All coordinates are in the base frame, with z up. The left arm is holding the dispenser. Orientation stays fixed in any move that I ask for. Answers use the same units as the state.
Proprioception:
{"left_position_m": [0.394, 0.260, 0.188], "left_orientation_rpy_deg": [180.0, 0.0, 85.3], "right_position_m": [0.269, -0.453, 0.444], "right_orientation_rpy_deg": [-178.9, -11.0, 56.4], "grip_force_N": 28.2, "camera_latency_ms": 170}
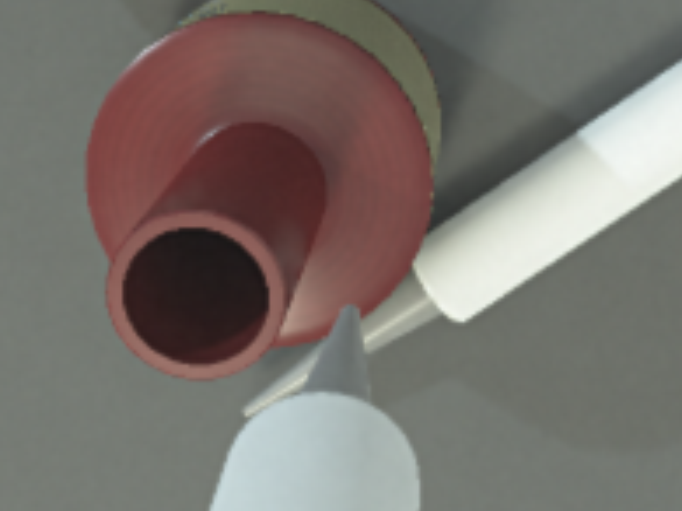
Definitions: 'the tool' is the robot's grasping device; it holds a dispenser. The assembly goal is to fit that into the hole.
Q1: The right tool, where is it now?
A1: [0.269, -0.453, 0.444]
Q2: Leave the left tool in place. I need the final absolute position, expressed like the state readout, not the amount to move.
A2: [0.394, 0.260, 0.188]
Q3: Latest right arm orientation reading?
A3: [-178.9, -11.0, 56.4]
